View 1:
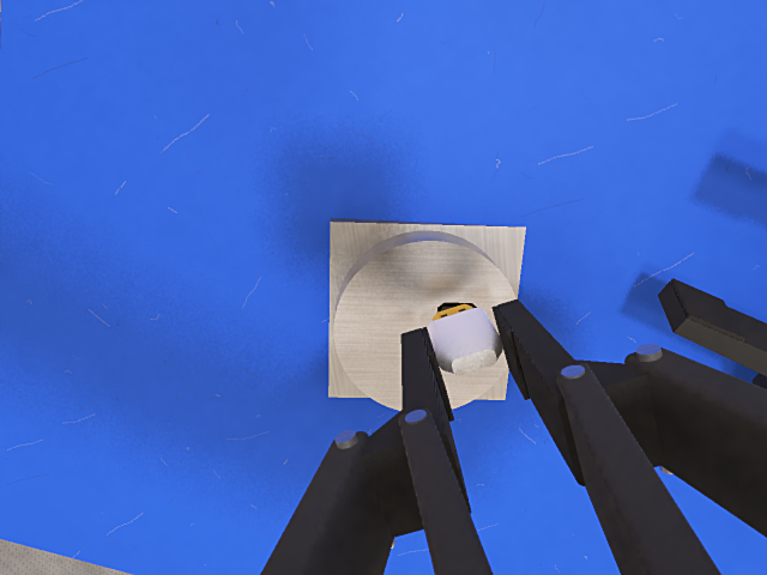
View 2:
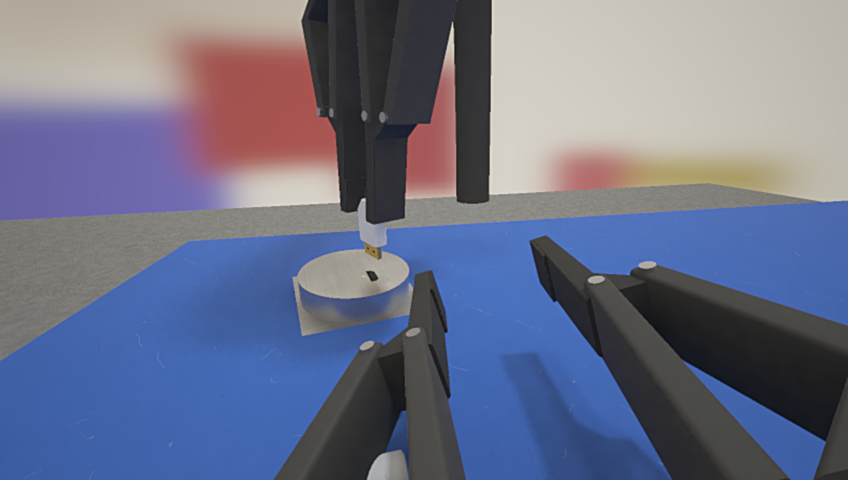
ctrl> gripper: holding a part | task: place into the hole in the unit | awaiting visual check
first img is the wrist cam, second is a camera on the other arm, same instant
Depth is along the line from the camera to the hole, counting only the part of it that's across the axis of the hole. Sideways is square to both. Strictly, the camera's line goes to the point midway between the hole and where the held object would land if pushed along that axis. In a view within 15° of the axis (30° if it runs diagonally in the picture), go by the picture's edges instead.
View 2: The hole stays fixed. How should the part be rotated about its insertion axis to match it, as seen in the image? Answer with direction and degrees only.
clockwise 20 degrees
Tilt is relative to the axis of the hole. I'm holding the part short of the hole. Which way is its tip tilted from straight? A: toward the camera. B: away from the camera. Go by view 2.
B
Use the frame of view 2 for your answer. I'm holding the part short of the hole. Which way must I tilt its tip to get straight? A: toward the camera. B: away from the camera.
A
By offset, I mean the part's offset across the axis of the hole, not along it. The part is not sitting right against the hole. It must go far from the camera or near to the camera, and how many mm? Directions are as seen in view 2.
Near to the camera, by 4 mm.
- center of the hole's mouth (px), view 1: (457, 309)
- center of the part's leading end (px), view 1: (452, 313)
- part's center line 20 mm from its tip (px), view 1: (464, 339)
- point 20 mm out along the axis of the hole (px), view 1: (467, 331)
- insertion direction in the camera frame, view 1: [-0.03, -0.33, 0.94]
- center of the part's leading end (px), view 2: (374, 255)
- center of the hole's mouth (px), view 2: (372, 275)
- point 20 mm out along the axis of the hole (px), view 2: (371, 245)
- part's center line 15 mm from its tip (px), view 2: (372, 232)
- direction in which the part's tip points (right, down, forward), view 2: [0.02, 0.91, 0.41]
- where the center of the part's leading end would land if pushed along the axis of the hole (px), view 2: (375, 272)
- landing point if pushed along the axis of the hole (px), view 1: (447, 302)
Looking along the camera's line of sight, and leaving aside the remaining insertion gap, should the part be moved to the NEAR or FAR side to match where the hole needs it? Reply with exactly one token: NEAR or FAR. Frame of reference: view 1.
FAR
